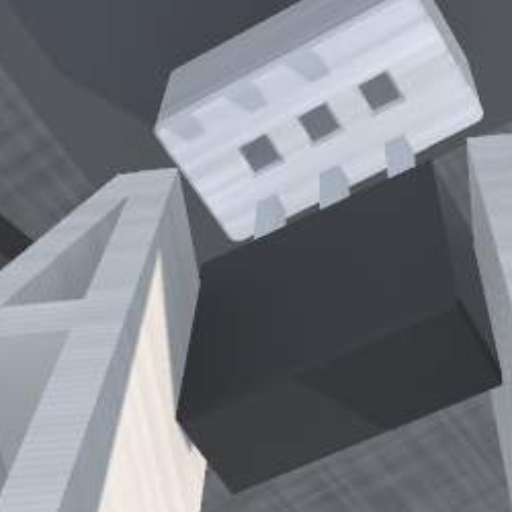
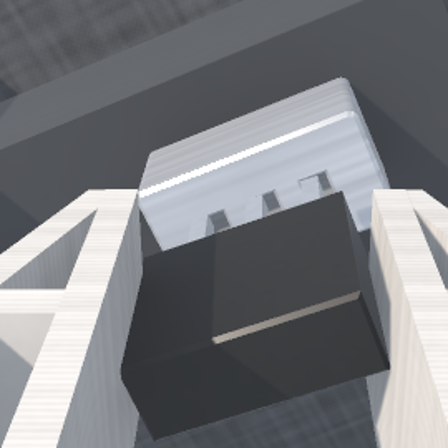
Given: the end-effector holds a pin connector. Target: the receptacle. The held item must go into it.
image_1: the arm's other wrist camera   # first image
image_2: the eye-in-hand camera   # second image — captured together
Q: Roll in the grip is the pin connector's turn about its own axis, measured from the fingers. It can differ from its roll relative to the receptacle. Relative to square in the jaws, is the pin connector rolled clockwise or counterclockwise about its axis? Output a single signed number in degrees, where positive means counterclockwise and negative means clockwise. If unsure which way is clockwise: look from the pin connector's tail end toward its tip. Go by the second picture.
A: 21.0
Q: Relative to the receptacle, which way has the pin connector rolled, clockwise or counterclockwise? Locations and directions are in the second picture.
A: Clockwise
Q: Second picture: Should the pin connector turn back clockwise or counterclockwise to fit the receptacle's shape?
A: counterclockwise
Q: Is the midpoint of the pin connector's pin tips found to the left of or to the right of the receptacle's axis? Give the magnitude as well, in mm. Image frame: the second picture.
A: 1 mm left
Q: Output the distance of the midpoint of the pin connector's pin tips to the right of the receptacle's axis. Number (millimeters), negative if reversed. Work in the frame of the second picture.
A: -1
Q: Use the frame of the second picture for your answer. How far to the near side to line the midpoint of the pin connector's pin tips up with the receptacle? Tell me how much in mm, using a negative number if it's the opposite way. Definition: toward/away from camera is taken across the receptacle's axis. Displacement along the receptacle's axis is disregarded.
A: -2
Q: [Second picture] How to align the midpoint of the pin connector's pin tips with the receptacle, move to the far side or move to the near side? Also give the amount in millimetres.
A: 2 mm to the far side
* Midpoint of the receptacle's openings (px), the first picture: [318, 124]
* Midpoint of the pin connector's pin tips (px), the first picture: [334, 176]
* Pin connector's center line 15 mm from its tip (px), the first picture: [337, 303]
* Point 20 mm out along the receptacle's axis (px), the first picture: [318, 282]
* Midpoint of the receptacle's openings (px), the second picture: [266, 207]
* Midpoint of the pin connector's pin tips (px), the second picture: [257, 204]
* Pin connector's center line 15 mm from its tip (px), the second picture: [255, 297]
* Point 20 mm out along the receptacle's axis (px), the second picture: [266, 332]
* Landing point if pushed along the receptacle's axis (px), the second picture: [257, 185]
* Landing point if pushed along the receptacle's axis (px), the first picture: [333, 150]
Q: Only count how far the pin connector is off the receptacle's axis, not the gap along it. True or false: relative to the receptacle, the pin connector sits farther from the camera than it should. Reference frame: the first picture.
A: True
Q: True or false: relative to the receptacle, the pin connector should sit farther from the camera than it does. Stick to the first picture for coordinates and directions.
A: False
